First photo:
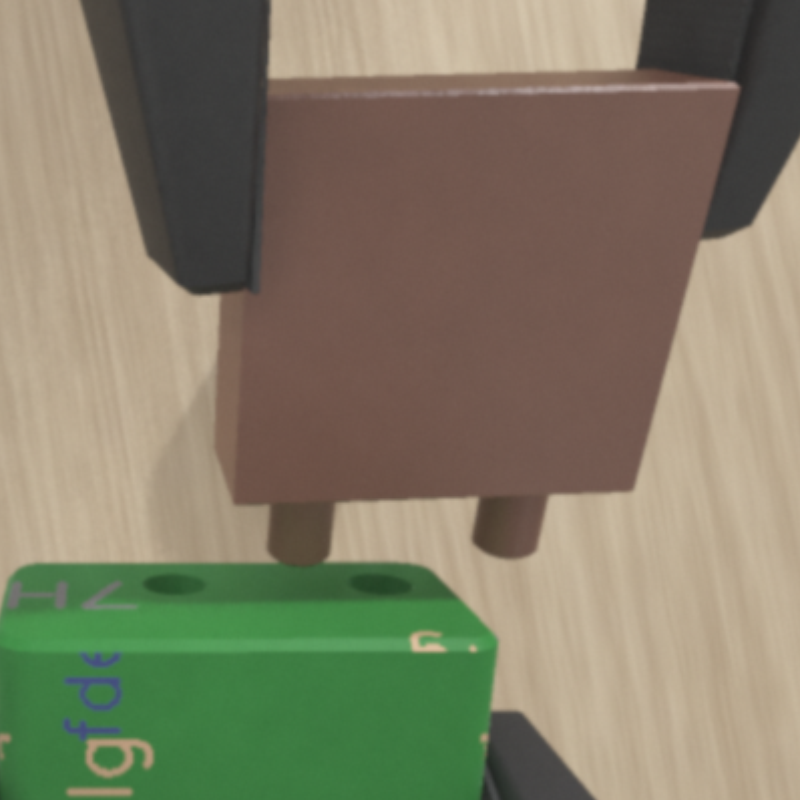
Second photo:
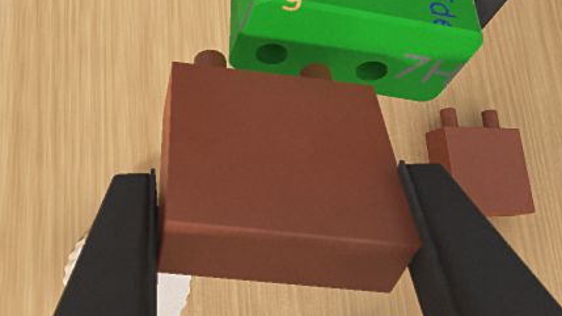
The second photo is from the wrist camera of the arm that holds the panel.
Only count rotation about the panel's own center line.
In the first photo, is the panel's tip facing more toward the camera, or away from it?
away
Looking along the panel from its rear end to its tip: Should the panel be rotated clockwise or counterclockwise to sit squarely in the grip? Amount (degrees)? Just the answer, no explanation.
counterclockwise, 10 deg
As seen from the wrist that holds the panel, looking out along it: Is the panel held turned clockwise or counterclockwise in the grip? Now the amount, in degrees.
clockwise, 10 deg
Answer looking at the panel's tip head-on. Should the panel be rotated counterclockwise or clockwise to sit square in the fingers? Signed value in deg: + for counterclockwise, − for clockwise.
-10
